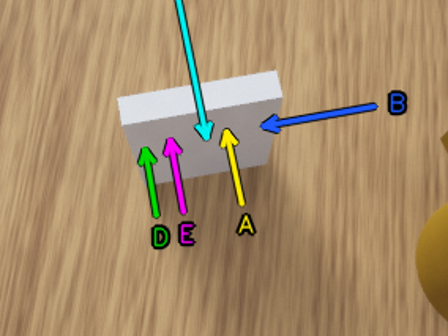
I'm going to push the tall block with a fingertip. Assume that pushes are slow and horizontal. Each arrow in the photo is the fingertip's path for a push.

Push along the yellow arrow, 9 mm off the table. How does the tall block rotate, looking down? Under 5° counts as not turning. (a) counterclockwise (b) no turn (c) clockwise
a
